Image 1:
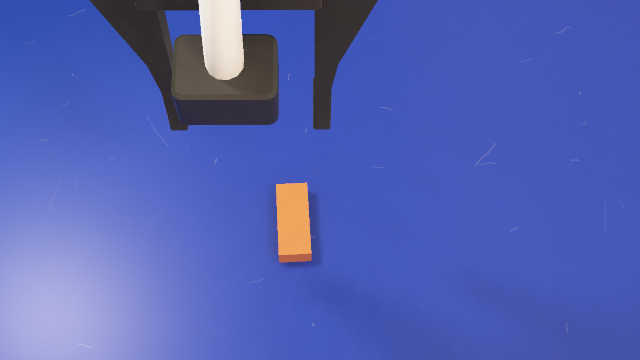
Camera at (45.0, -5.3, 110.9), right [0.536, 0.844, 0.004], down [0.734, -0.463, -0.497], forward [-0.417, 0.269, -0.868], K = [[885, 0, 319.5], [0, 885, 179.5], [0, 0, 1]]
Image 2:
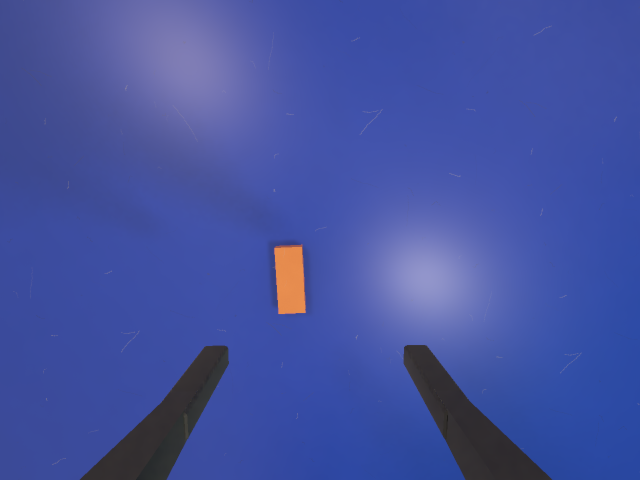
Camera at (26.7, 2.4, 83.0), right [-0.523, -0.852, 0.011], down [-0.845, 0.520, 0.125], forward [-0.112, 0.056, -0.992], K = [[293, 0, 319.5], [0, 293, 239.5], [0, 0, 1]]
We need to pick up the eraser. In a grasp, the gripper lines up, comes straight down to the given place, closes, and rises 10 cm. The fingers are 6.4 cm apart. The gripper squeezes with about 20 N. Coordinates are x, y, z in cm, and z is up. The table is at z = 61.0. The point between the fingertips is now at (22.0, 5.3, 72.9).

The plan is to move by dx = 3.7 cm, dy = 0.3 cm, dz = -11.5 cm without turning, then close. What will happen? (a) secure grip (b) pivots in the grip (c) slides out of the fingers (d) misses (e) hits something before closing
d

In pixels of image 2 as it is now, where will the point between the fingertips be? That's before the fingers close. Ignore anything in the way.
(287, 237)

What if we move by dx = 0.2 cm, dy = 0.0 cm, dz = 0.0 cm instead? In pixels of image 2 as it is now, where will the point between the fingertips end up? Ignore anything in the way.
(313, 351)

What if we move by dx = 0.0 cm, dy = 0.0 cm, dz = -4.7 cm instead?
(316, 309)

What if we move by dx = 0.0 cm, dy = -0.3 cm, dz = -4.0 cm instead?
(321, 311)

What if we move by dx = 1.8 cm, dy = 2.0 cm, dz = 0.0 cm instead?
(243, 342)

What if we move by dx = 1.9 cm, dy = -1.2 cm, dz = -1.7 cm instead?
(317, 284)

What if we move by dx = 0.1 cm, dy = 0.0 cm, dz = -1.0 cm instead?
(315, 339)

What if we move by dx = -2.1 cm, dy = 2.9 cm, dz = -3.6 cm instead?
(288, 380)

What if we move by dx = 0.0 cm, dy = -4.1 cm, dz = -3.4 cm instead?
(389, 275)
